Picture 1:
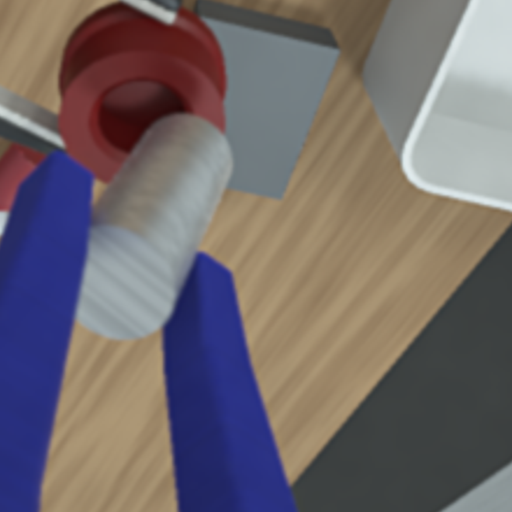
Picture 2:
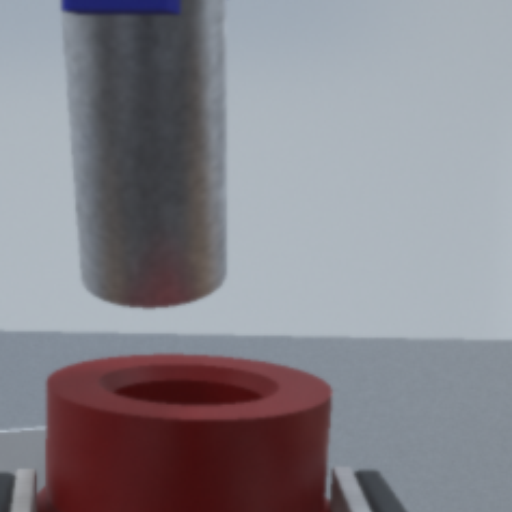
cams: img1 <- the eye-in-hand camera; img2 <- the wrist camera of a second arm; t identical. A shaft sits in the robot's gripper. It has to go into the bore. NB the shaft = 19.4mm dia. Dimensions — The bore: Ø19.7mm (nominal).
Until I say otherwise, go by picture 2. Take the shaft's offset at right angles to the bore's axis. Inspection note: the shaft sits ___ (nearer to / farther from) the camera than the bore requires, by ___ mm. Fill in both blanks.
Farther from, 7.7 mm
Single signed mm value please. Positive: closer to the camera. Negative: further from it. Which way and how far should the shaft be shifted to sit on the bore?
7.7
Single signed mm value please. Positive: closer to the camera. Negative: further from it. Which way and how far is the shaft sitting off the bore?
-7.7
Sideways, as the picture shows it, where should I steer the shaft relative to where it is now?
Further right
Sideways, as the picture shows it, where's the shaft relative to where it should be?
Too far left
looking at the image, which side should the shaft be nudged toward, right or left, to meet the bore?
right
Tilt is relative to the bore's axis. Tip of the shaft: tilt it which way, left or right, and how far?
3° to the left
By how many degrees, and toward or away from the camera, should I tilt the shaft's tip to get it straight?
19 degrees, toward the camera.
